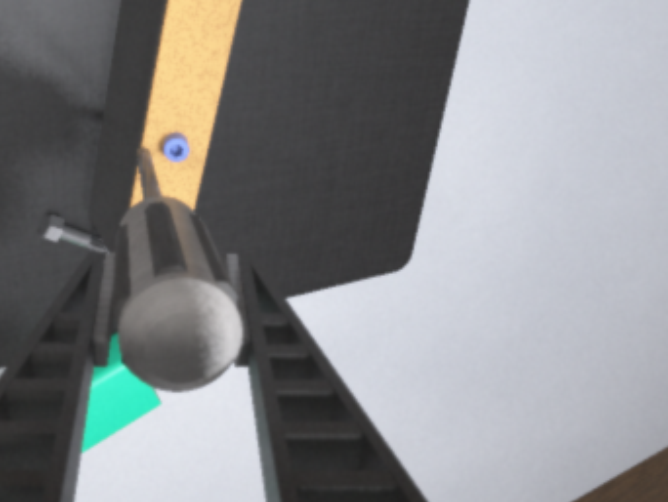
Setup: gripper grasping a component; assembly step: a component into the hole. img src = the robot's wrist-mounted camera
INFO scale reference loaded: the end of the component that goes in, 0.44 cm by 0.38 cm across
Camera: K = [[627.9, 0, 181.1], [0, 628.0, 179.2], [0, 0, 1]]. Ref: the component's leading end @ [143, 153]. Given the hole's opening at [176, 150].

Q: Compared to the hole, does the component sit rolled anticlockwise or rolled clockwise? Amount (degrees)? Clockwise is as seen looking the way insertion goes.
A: Unclear from this view: somewhere between 7 deg clockwise and 27 deg anticlockwise. I'd look again from closer, or from another side.
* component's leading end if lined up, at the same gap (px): [176, 152]
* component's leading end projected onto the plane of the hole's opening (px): [143, 151]
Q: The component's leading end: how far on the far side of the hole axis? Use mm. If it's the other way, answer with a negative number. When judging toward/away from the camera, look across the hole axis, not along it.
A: 0.4
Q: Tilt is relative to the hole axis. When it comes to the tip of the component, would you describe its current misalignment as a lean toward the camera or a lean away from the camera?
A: Away
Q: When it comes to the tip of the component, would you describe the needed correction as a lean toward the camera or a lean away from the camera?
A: Toward
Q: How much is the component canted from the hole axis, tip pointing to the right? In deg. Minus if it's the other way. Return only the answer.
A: -4
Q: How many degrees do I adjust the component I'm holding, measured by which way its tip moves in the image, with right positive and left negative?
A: 4°
